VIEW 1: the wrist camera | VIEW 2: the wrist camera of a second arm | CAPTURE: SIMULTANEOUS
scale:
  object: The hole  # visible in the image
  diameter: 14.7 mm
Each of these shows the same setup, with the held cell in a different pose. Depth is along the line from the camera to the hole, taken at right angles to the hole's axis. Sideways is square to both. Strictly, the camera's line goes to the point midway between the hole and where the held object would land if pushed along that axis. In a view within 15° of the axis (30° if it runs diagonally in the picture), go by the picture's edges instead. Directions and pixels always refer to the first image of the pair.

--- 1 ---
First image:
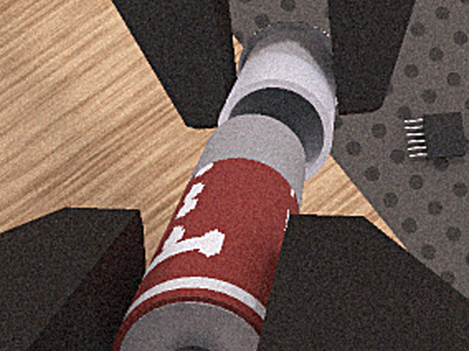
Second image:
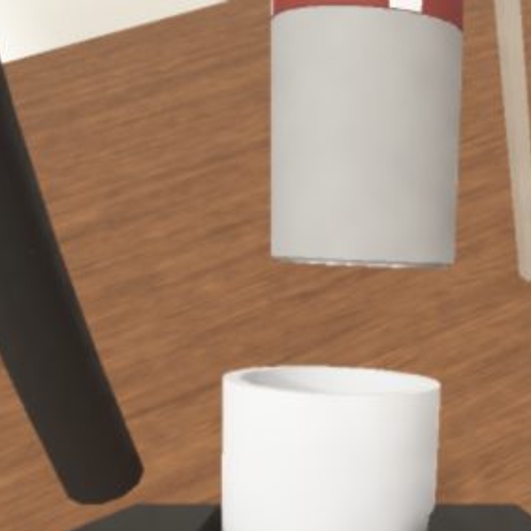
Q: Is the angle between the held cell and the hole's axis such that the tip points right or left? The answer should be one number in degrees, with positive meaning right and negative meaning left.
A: 0
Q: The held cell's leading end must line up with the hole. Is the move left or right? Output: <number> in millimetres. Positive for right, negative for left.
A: +1.6
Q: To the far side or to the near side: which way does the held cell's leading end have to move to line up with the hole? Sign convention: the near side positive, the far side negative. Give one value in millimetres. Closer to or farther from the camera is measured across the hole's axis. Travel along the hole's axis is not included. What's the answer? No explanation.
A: +1.4
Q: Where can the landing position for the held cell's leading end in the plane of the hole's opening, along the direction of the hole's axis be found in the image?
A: (261, 140)
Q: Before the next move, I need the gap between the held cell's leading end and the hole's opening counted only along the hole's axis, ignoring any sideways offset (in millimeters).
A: 9.2 mm

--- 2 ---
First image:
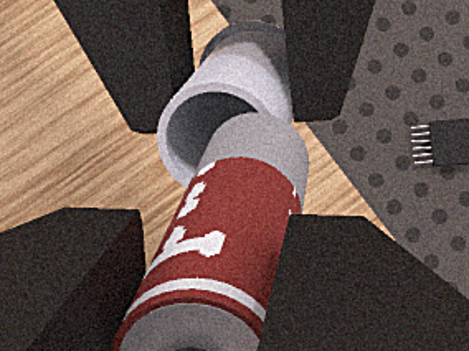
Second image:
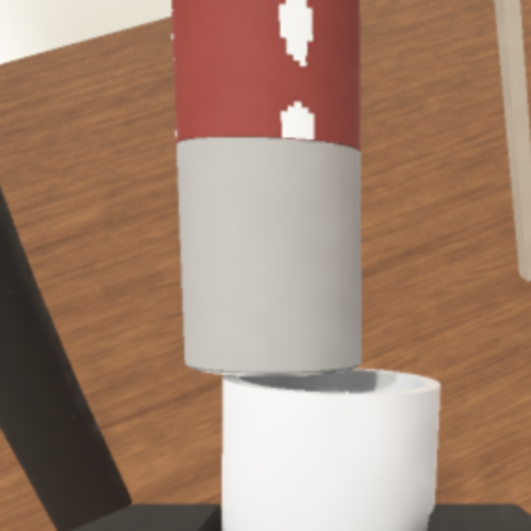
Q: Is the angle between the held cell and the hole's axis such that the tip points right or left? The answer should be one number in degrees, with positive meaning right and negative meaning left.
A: -2
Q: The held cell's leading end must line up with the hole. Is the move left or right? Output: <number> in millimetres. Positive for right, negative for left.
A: -6.0
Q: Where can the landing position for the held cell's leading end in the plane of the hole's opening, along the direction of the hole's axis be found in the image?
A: (258, 159)
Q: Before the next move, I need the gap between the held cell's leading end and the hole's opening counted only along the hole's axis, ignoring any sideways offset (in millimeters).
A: 0.4 mm

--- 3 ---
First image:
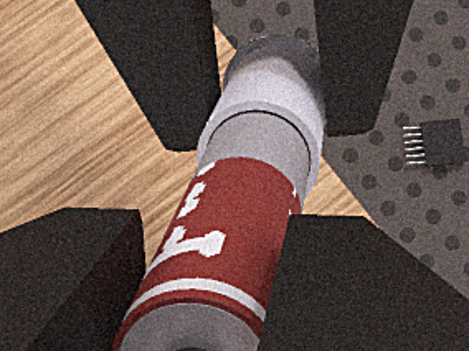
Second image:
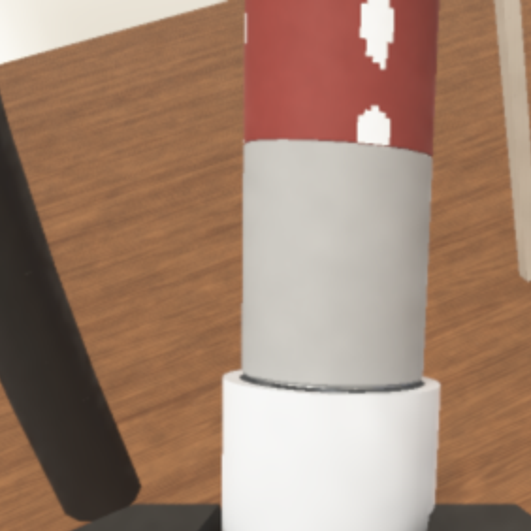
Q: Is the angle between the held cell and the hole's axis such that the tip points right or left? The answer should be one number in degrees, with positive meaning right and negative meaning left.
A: 0
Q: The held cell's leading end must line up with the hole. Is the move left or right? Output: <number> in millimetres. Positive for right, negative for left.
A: 0.0
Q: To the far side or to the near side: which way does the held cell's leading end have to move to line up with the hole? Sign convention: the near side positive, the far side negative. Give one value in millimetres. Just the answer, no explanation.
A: 0.0
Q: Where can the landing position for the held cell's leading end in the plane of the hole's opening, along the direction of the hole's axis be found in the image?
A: (258, 160)
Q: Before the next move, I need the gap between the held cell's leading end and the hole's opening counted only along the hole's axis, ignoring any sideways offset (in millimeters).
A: 0.2 mm
